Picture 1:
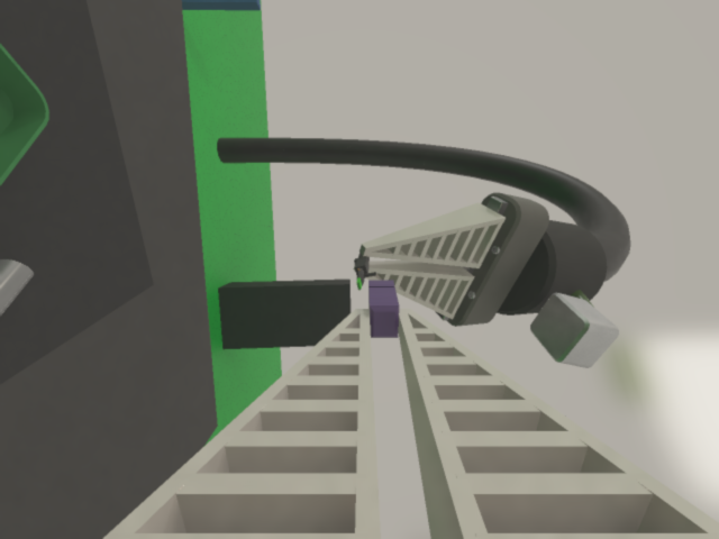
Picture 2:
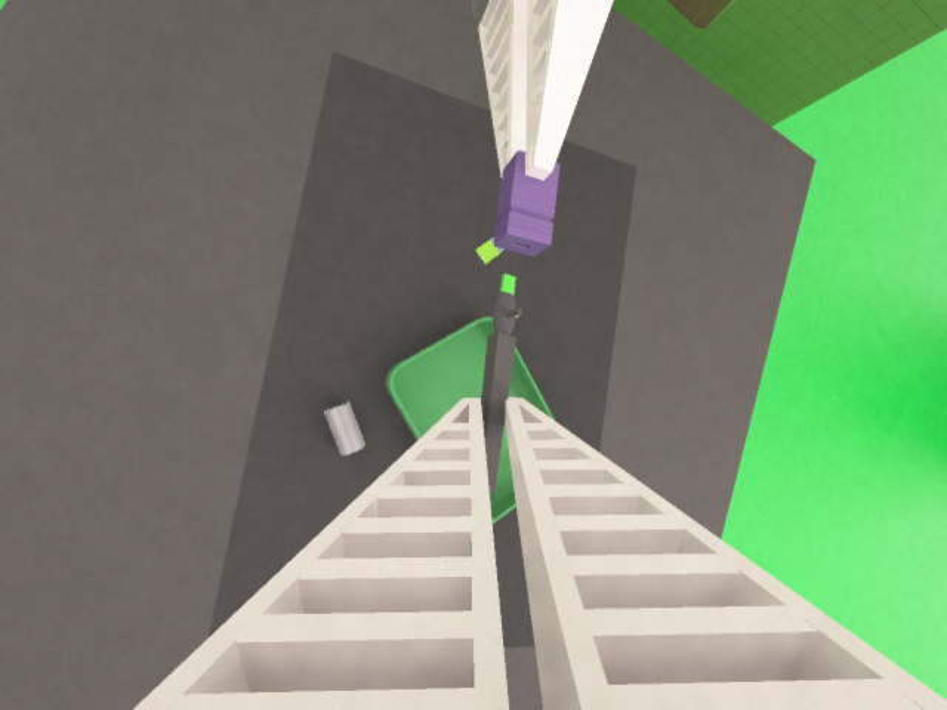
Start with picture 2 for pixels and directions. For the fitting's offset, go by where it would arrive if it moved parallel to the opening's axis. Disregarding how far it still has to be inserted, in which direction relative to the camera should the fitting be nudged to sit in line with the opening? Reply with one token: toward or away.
toward

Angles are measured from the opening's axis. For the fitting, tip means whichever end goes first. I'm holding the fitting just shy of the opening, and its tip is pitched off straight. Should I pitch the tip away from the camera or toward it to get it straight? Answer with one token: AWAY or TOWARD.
TOWARD

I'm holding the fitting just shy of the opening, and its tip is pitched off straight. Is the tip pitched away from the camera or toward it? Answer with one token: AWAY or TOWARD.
AWAY

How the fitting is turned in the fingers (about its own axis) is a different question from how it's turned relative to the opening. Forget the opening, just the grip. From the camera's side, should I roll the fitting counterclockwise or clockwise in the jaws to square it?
counterclockwise

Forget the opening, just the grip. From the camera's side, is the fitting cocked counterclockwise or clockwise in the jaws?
clockwise

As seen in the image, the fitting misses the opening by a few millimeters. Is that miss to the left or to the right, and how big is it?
To the left, 2.3 mm
